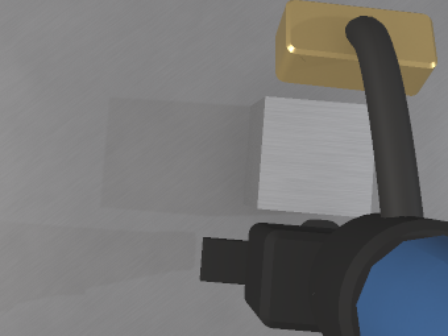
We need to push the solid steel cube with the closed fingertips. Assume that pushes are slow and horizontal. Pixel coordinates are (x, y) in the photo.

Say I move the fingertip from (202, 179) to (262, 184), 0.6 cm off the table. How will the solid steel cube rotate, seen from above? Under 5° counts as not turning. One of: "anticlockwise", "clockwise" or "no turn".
anticlockwise
